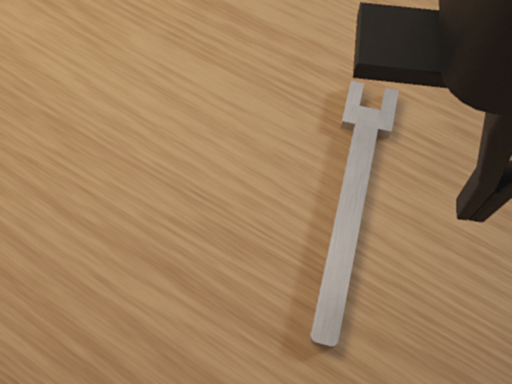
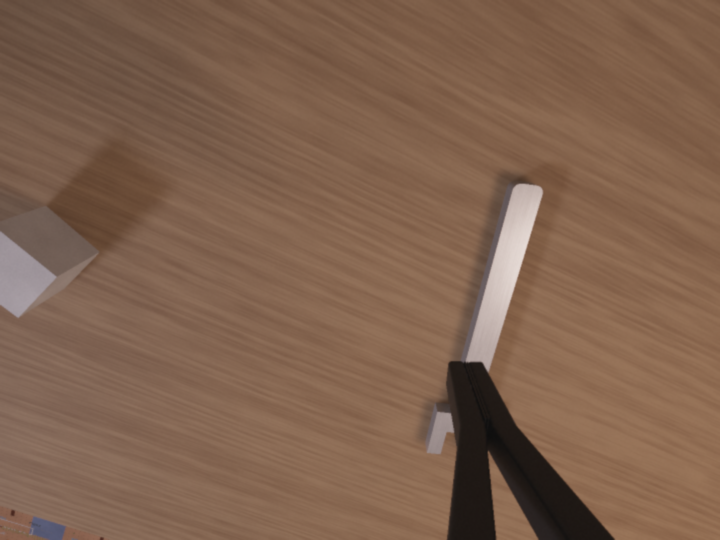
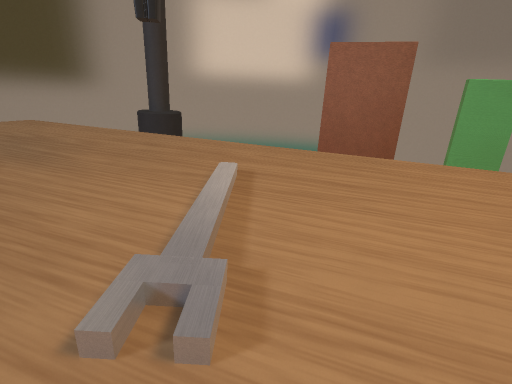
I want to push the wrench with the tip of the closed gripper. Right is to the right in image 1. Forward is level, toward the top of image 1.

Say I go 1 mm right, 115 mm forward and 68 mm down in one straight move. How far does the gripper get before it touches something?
All the way
